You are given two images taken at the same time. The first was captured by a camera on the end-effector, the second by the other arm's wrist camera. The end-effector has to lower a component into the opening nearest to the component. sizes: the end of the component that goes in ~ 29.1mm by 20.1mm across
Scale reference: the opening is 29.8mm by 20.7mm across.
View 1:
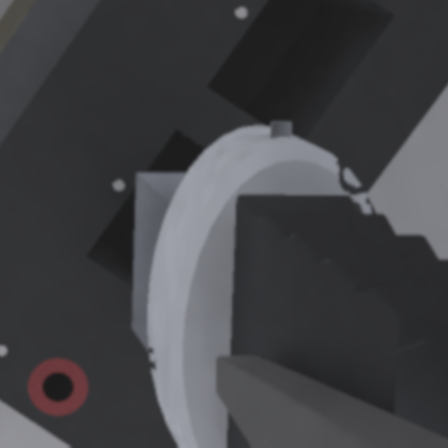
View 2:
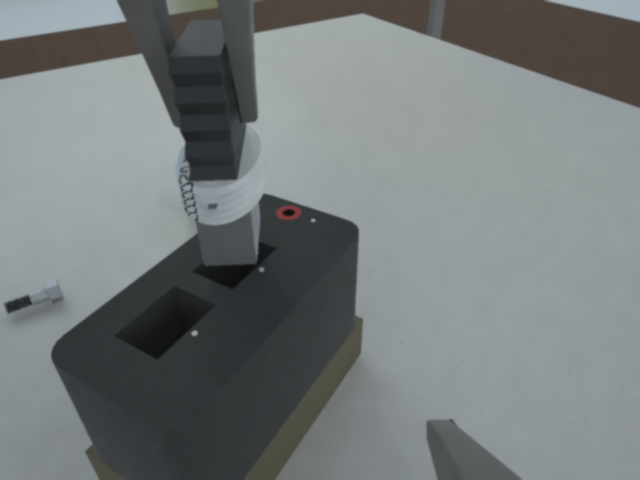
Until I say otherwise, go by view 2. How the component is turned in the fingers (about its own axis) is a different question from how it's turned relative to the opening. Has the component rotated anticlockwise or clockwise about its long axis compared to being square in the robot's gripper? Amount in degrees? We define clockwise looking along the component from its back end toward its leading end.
0°
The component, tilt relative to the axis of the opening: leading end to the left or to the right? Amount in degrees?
0°
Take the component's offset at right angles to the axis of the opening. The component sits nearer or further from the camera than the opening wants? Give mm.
Further, 3.1 mm.
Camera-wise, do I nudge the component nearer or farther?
nearer
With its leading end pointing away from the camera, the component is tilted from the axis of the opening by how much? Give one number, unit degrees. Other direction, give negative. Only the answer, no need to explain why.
0
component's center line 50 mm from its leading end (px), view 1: (315, 373)
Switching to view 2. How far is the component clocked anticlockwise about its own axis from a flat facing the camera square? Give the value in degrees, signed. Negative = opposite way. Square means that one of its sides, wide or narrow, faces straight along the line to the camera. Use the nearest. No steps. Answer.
-10
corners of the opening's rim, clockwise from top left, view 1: (176, 128), (268, 189), (176, 315), (85, 256)
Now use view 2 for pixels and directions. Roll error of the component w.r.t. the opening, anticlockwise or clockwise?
anticlockwise
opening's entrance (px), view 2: (235, 259)
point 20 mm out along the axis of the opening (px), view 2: (230, 219)
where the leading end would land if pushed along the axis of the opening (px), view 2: (235, 254)
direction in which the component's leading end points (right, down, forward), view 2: [0.02, 0.80, 0.60]
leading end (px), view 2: (234, 243)
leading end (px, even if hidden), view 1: (187, 249)
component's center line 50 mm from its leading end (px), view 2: (217, 128)
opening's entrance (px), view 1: (176, 223)
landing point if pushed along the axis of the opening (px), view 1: (176, 239)
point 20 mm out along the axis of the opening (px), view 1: (213, 257)
